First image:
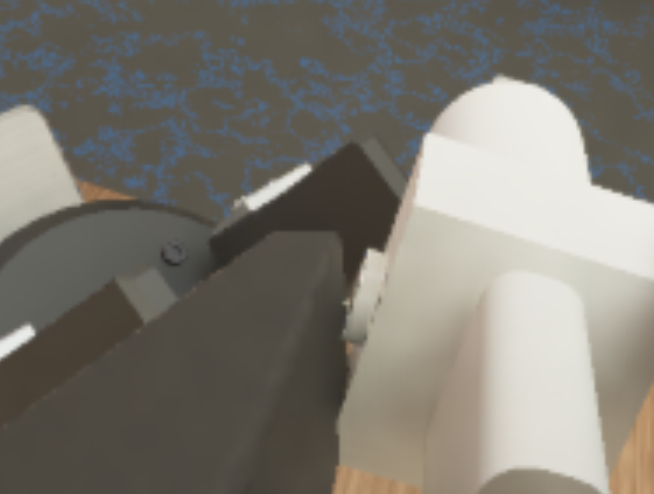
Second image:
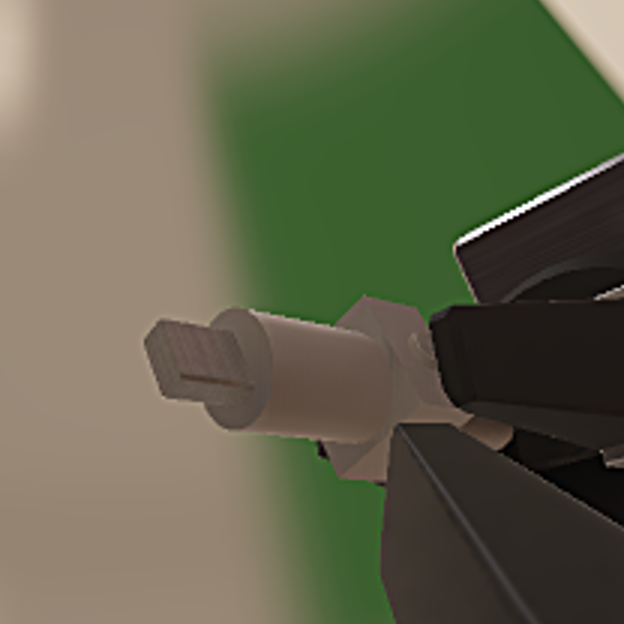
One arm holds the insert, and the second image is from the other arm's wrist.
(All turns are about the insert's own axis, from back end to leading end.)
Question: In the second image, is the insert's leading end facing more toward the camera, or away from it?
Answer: Toward

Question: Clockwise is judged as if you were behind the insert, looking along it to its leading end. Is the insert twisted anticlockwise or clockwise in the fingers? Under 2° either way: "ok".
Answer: Clockwise
